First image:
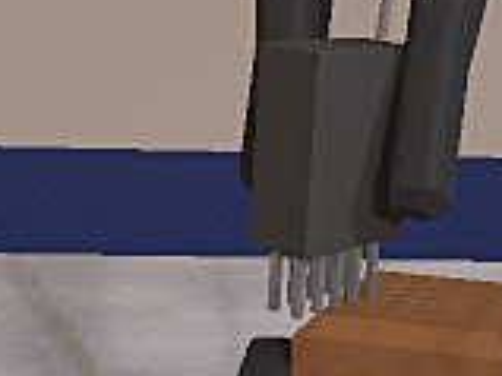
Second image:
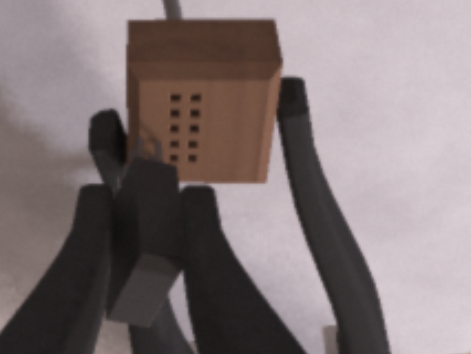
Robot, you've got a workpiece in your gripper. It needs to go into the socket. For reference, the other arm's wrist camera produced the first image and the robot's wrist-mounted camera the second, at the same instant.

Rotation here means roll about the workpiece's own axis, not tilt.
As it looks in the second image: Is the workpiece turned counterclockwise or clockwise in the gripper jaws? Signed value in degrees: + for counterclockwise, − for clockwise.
-19
